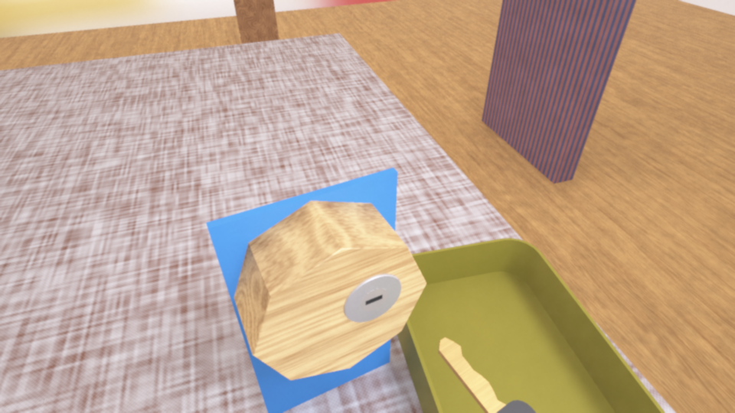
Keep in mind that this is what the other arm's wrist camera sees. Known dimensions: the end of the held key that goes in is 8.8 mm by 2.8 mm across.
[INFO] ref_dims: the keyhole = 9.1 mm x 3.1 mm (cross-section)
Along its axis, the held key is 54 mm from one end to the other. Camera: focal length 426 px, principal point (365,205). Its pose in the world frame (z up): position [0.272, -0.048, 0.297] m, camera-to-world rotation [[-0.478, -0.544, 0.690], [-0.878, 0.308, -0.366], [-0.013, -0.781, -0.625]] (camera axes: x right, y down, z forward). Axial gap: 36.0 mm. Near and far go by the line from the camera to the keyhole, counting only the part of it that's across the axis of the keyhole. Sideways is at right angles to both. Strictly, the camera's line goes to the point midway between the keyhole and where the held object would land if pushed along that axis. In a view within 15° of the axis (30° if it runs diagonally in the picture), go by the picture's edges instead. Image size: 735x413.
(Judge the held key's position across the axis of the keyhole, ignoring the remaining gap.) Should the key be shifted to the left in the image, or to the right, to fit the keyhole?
It should be shifted to the left.
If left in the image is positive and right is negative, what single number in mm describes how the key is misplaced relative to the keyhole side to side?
-14.7 mm
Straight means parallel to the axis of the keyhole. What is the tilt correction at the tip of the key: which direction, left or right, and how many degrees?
Right, 3.0°
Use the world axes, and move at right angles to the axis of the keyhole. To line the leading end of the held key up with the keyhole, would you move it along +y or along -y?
+y
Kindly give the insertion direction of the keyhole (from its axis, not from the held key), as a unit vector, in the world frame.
[1.00, -0.04, 0.00]
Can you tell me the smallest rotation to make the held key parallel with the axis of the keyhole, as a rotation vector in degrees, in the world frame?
[0, 7, -6]
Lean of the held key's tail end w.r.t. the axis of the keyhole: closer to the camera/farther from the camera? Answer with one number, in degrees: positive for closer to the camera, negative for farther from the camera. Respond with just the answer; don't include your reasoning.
-8.9
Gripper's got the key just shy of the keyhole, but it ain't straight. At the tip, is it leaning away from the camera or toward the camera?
Toward
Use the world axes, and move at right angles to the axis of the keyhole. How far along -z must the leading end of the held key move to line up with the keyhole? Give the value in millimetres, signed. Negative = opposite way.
5.5
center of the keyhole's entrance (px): (374,299)
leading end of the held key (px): (442,340)
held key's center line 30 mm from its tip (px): (492,403)
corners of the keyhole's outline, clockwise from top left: (365,301), (382,294), (382,298), (365,305)
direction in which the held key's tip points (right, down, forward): [-0.54, -0.61, 0.58]
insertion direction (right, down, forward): [-0.45, -0.56, 0.70]
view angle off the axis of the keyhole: 56.2 degrees
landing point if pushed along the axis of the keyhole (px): (399,282)
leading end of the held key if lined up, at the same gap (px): (413,361)
